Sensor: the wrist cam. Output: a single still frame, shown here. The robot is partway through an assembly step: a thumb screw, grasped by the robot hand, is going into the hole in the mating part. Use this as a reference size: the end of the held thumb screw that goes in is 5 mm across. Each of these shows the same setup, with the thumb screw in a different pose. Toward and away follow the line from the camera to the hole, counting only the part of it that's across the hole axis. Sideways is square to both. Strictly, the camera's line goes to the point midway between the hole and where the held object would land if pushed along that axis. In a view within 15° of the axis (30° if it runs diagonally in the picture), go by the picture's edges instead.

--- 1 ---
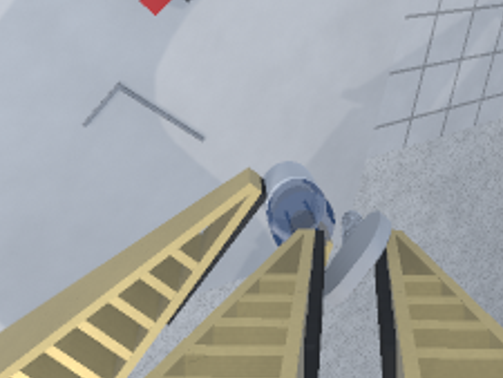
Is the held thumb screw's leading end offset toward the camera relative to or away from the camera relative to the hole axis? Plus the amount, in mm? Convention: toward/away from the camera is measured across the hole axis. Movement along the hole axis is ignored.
away, 5.3 mm
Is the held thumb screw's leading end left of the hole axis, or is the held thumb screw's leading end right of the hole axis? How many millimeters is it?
right, 9.1 mm
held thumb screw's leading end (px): [351, 221]
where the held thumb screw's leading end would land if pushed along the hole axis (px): [351, 220]
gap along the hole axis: 0.6 mm

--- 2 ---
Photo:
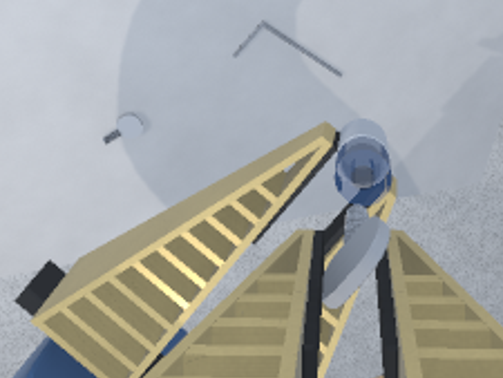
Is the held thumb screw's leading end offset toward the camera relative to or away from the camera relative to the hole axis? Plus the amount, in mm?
away, 1.2 mm
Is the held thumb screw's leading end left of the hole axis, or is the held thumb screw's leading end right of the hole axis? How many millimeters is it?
left, 1.5 mm
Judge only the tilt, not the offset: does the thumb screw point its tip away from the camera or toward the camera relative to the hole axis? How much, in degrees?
toward, 3°
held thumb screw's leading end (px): [357, 214]
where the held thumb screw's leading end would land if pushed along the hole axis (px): [357, 183]
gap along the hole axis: 16.1 mm

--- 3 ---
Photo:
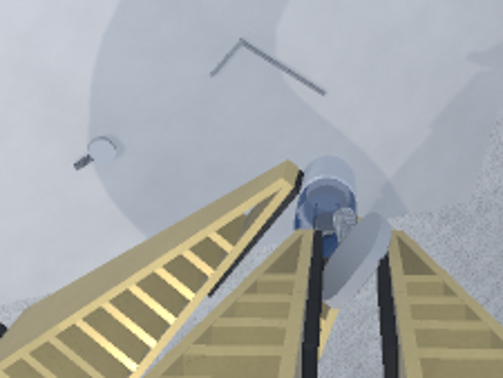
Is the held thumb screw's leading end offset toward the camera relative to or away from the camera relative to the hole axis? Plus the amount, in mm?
toward, 2.2 mm
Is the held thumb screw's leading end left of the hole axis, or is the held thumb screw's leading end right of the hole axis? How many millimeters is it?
right, 4.0 mm
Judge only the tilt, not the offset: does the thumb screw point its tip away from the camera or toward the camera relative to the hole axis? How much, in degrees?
0°
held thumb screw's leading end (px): [344, 218]
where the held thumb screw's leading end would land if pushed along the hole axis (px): [344, 216]
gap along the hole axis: 0.7 mm

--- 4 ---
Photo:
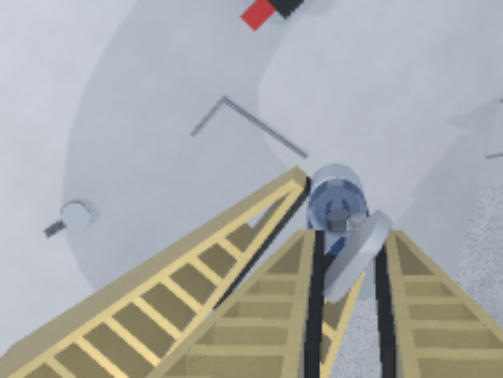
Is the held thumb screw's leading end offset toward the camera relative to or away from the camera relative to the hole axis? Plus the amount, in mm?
away, 0.8 mm
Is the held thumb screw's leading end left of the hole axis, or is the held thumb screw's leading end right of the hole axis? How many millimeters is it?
right, 4.1 mm
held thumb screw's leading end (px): [358, 224]
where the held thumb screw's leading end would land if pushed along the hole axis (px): [357, 222]
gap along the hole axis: 1.5 mm

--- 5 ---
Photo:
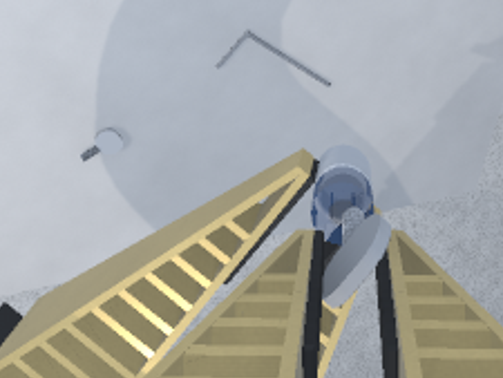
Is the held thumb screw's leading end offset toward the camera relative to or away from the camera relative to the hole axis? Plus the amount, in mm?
away, 0.3 mm
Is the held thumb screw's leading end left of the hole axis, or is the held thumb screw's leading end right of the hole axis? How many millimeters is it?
right, 2.5 mm
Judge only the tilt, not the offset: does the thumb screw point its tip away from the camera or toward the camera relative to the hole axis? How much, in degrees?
0°
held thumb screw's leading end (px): [353, 217]
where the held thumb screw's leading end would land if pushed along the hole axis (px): [353, 215]
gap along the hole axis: 0.9 mm

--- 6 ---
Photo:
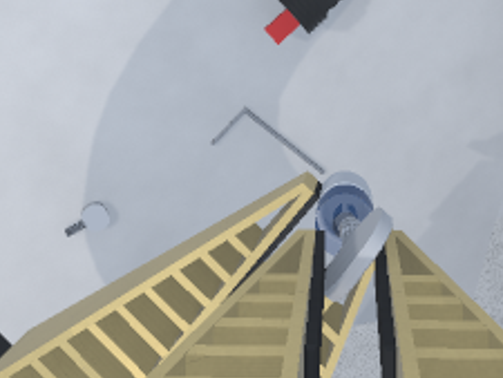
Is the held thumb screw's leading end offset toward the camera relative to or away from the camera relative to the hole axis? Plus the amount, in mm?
toward, 1.3 mm
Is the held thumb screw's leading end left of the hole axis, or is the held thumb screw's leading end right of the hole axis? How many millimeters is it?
right, 1.1 mm
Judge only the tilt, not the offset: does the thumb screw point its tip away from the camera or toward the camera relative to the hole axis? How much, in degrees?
away, 1°
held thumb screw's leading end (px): [350, 227]
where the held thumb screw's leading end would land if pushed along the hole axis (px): [350, 219]
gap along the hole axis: 5.6 mm

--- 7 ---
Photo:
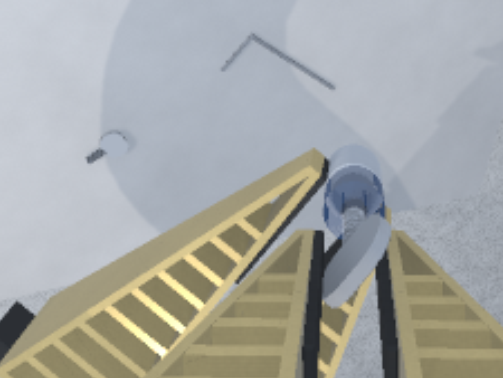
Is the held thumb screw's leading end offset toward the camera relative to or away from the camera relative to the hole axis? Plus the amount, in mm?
toward, 0.1 mm
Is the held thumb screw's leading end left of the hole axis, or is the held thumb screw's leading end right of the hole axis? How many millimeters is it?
left, 0.1 mm
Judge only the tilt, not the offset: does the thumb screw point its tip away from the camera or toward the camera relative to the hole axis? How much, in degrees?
0°
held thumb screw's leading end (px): [354, 217]
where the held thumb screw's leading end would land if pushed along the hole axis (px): [354, 211]
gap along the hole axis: 2.6 mm

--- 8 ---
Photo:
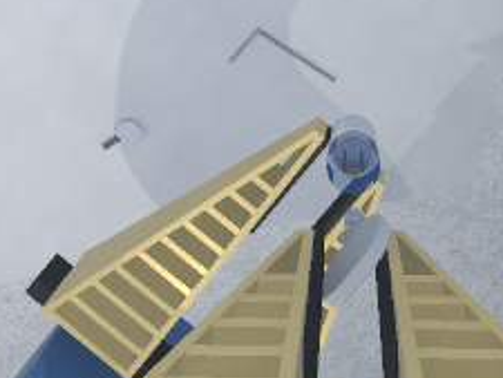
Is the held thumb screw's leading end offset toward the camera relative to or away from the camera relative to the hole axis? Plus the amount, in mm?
0.0 mm
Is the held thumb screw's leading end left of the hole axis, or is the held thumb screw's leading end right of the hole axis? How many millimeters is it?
0.0 mm
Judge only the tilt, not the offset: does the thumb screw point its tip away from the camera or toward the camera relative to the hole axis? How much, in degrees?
0°
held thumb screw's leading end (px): [354, 217]
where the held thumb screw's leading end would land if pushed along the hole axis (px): [353, 167]
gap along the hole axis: 27.6 mm
